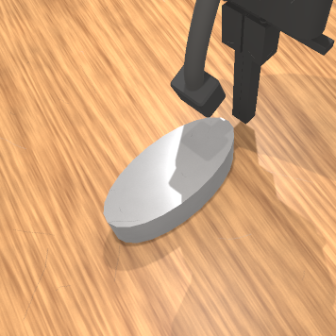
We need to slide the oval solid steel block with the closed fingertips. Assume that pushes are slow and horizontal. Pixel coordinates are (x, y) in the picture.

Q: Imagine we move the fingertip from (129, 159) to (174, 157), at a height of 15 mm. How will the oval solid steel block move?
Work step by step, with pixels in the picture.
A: In the picture, it goes mostly right.
The center of mass is at (174, 178).
The push's line passes above the center of mass.
Pushing right, above the center of mass, turns it clockwise.
Answer: It slides, and turns clockwise by about 15° (seen from above).
